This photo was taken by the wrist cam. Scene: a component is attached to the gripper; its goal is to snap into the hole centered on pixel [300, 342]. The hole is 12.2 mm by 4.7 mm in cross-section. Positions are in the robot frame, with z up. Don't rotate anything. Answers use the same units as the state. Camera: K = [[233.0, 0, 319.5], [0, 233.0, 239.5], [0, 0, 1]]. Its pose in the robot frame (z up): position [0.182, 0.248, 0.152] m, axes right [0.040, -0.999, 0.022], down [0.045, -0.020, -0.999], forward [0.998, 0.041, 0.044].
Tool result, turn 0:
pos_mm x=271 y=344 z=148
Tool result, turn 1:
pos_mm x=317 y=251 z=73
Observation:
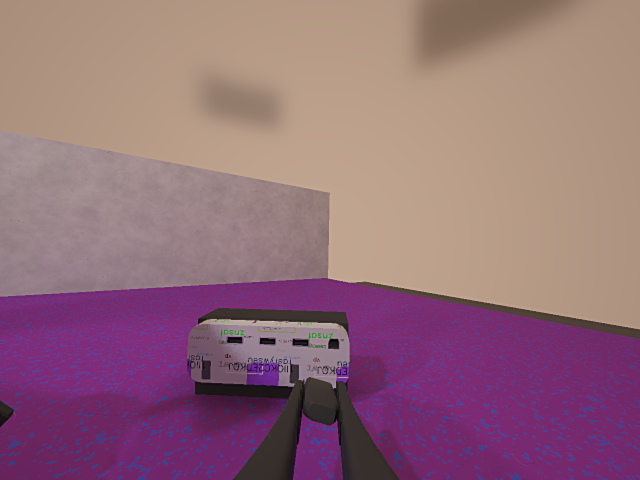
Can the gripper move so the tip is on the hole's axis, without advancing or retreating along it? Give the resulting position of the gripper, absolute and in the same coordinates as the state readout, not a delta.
x=317 y=266 z=87
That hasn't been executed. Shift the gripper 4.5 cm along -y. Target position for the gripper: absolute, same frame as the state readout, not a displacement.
x=317 y=206 z=73
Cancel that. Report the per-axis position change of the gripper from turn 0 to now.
x=46 y=-93 z=-75
